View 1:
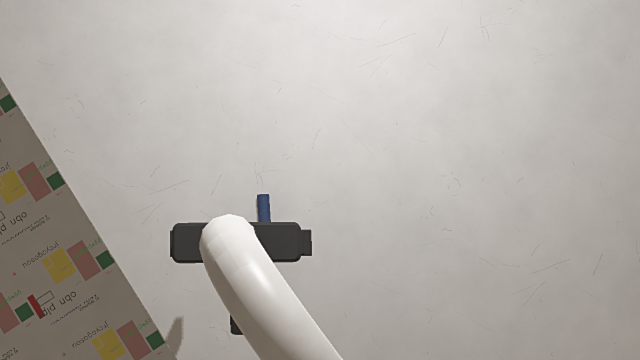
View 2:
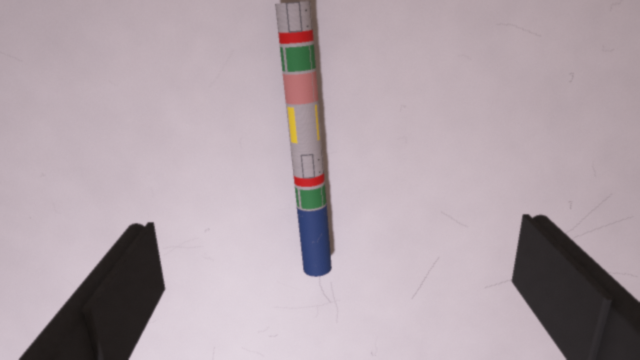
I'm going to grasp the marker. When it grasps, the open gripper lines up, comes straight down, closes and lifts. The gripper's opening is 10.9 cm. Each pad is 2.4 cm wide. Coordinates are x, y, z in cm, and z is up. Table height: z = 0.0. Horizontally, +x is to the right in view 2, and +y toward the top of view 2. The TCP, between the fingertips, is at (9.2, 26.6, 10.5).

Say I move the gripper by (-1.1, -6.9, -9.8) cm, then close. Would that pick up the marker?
Yes.

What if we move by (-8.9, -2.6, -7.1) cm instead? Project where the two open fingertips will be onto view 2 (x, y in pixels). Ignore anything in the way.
(26, 224) and (257, 220)

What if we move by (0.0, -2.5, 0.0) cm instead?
(170, 321) and (503, 314)
